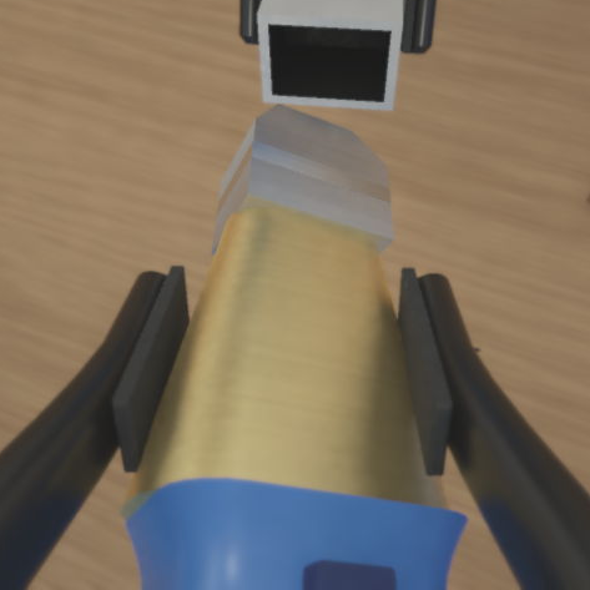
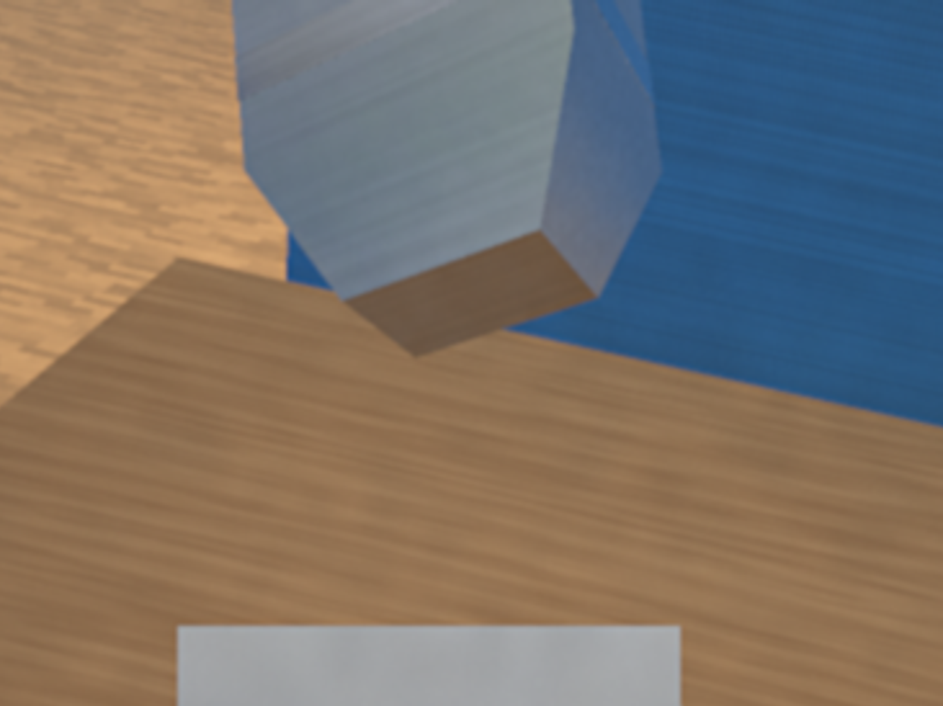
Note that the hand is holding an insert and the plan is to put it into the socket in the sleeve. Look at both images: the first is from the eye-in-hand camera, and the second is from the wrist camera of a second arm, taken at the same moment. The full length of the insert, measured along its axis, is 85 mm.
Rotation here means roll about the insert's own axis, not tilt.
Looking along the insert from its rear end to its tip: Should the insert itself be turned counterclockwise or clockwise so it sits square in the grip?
Counterclockwise
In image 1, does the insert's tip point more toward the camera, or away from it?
Away
